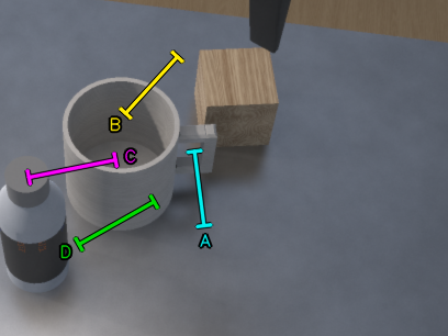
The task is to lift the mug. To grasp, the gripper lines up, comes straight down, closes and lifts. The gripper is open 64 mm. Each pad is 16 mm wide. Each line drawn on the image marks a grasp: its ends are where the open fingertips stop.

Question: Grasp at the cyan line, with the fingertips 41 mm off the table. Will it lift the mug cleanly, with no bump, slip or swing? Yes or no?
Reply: No
